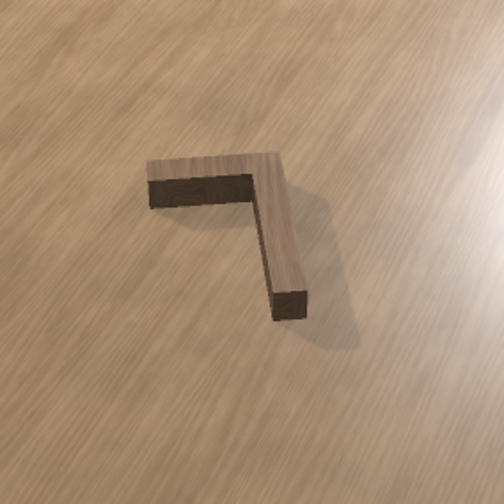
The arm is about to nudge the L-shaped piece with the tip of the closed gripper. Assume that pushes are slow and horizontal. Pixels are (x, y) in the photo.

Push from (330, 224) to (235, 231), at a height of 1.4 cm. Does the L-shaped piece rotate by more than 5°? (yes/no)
yes
